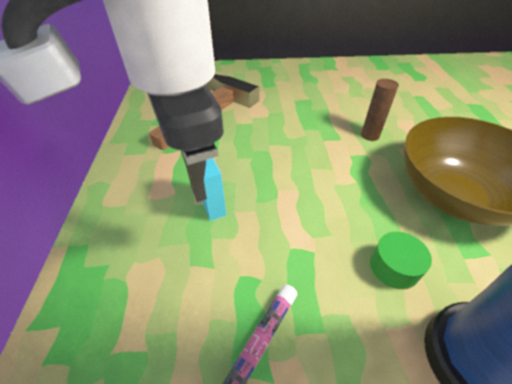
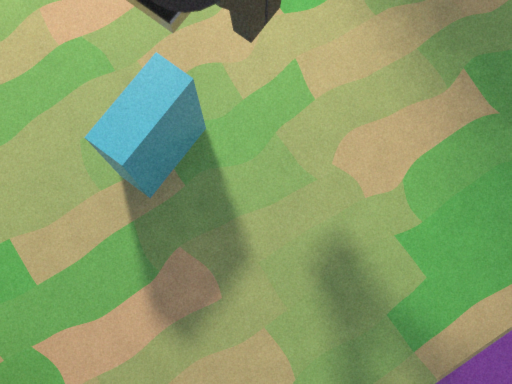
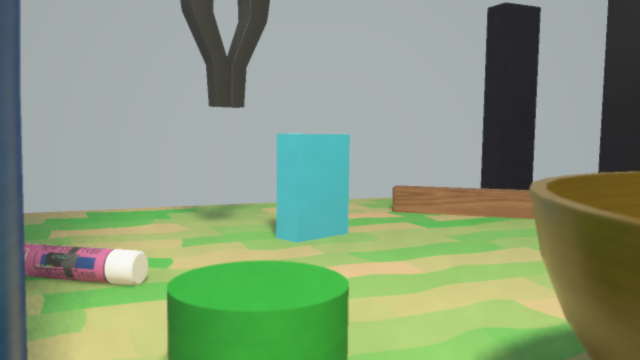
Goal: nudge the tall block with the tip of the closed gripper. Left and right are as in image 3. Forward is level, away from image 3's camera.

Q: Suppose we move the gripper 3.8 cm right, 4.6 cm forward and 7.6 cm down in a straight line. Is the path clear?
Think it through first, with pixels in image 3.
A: Path of the gripper's tip: (226, 107) to (289, 215)
Height above the table: 8.7 cm to 1.1 cm
Nothing is in the way.
Answer: Yes
